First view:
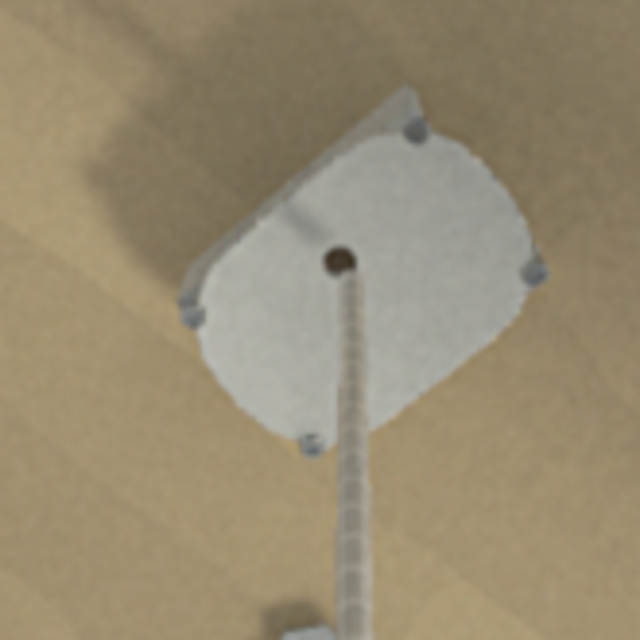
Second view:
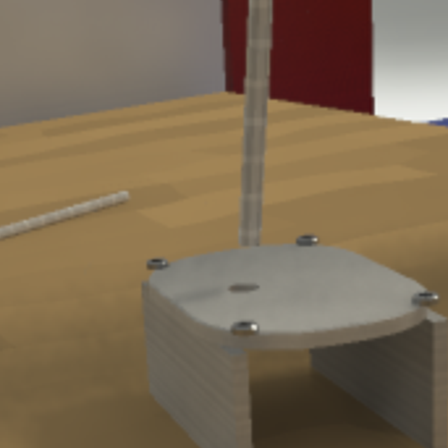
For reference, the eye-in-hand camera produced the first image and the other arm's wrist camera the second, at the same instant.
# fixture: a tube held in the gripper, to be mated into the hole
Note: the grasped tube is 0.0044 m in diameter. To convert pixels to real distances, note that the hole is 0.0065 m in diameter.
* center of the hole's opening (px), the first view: (339, 262)
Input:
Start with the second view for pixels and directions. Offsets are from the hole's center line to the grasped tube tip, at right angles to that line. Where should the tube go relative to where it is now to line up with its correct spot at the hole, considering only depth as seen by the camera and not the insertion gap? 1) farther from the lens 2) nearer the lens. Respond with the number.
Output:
2
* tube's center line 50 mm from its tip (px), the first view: (352, 403)
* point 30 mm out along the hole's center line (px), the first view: (338, 310)
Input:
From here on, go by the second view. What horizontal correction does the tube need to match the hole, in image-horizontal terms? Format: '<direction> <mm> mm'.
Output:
left 1.7 mm
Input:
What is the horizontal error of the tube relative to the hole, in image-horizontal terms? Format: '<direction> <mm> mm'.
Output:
right 1.7 mm
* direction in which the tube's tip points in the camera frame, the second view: [0.03, 0.93, 0.37]
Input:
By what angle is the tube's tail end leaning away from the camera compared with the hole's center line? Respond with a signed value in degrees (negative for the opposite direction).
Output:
-2
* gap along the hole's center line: 8.7 mm
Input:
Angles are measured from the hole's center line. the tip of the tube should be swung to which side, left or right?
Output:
right
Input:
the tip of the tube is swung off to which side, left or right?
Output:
left
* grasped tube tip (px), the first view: (352, 280)
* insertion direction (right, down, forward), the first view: [0.02, -0.36, 0.93]
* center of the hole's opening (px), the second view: (243, 288)
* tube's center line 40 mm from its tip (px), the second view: (258, 41)
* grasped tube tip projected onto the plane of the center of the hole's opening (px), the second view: (251, 285)
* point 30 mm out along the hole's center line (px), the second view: (235, 141)
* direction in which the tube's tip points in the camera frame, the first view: [0.02, -0.45, 0.89]
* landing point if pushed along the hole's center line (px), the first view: (351, 267)
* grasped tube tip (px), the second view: (249, 243)
